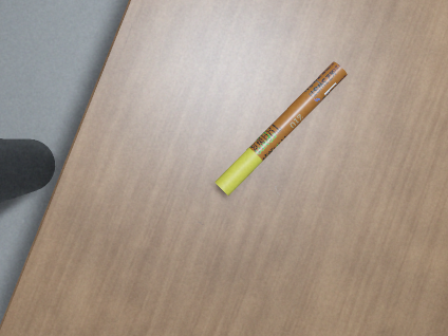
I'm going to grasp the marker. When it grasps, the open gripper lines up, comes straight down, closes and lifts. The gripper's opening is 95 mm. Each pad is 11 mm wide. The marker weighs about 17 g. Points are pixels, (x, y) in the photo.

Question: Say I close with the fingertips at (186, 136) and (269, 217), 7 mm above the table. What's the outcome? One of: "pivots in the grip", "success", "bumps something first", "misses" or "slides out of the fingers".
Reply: success
